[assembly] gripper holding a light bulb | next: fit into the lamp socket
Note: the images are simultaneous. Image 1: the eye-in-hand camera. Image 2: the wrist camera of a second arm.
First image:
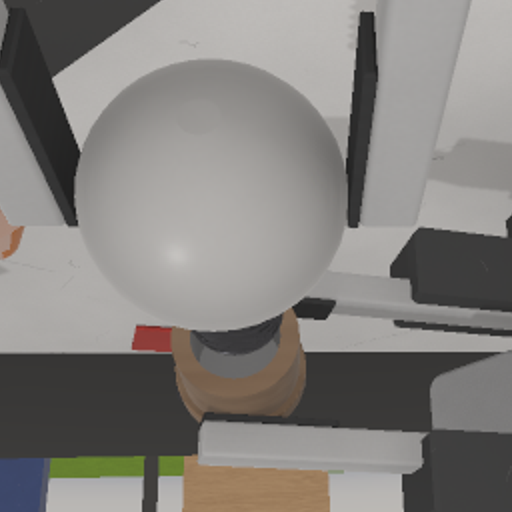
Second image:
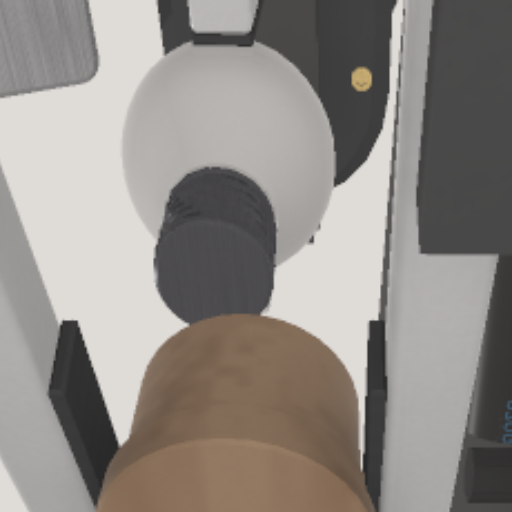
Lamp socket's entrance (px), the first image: (235, 335)
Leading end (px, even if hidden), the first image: (236, 311)
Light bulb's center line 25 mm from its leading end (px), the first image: (223, 243)
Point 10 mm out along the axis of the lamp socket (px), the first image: (231, 316)
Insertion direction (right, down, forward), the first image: [-0.03, 0.44, 0.90]
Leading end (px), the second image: (213, 280)
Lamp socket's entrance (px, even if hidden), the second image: (250, 413)
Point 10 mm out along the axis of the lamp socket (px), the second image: (255, 365)
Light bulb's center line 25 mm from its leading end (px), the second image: (224, 198)
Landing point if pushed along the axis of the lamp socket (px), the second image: (193, 397)
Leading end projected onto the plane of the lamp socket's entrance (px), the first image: (245, 366)

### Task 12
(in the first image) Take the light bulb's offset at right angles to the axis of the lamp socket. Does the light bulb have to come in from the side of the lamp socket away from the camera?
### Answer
No

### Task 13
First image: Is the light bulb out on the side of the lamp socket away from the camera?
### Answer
No

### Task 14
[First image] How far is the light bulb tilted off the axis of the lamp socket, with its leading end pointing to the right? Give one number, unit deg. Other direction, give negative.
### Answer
+0.6

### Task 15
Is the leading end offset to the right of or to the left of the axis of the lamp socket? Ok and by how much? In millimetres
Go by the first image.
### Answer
Right, 1 mm

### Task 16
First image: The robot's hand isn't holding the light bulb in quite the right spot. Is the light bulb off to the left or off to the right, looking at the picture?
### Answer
It's off to the right.

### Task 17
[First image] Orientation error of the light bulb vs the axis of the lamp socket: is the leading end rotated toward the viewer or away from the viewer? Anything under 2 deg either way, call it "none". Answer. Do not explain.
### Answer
none

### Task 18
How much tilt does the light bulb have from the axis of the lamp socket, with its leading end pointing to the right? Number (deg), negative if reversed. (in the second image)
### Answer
+0.8

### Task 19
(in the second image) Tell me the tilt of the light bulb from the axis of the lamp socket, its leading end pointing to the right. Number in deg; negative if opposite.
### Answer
+0.8
